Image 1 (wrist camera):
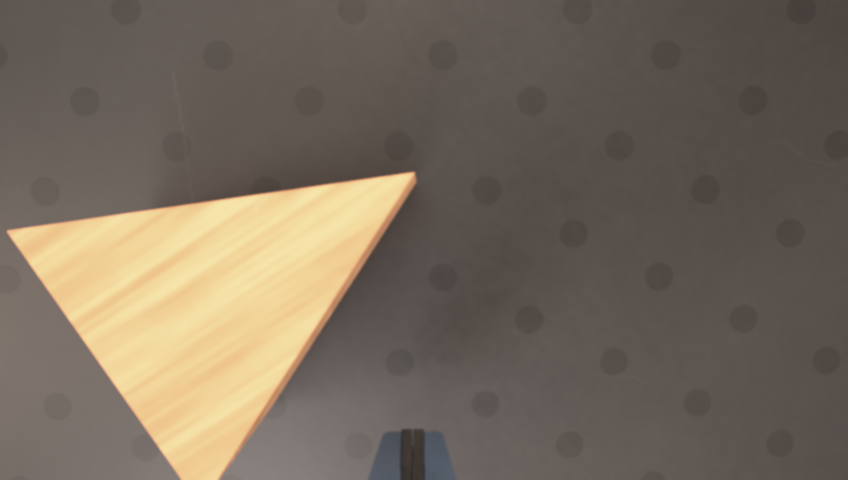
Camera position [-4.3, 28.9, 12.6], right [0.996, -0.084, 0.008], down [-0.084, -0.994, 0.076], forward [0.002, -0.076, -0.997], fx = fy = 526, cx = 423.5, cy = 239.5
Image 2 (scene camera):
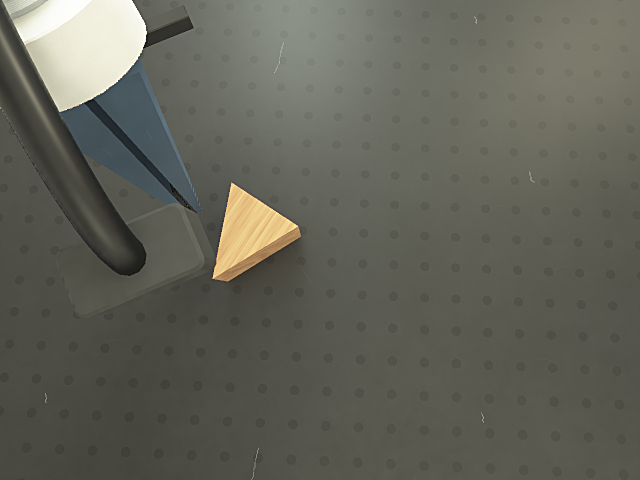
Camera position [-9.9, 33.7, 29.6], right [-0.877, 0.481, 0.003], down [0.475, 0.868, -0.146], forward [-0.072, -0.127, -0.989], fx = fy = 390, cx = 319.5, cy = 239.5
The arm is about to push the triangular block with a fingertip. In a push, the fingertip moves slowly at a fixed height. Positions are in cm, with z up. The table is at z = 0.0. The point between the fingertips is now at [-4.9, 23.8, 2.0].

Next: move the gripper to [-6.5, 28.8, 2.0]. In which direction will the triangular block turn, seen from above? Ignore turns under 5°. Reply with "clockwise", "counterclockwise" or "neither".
counterclockwise
